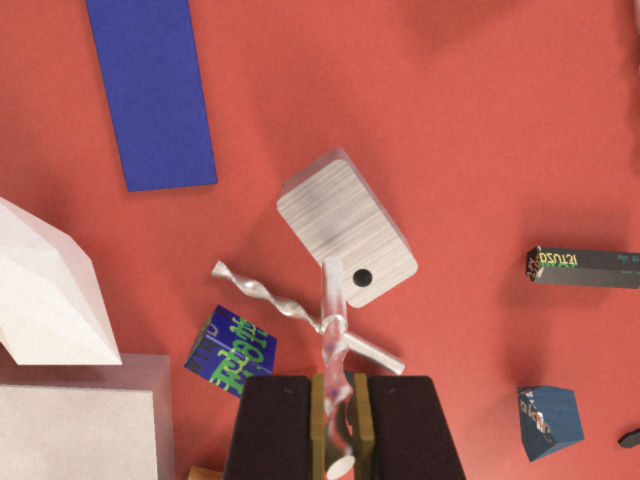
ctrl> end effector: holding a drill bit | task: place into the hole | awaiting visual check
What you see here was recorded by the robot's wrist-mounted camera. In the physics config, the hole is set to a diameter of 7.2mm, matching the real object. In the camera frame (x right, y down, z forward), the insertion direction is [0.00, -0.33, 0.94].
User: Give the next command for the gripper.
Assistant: Swing the drill bit's back end 2° toward the viewer, pivoting on its leading end. Move the drill bit 9.8 mm to the right and 10.5 mm away from the viewer. Then guide it straight in.
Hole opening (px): [362, 278]
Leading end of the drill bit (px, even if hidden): [332, 265]
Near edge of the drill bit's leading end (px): [331, 257]
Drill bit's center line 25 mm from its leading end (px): [333, 301]
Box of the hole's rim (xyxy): [352, 268, 372, 287]
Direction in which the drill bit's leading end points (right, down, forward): [0.00, -0.37, 0.93]
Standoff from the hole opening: 10.3 mm
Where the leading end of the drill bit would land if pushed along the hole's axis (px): [331, 254]
